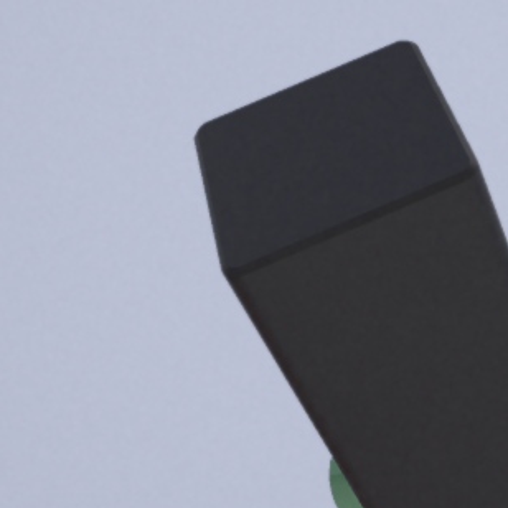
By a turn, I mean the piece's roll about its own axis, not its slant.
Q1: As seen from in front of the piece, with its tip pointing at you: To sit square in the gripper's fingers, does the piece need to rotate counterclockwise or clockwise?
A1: Clockwise
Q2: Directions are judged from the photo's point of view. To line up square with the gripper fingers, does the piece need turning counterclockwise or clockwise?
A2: Clockwise
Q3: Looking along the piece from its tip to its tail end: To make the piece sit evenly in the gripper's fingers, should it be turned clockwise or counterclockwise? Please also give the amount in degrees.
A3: Clockwise, 17 deg
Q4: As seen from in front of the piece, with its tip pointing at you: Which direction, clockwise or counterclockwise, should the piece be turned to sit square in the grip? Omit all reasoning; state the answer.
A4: Clockwise
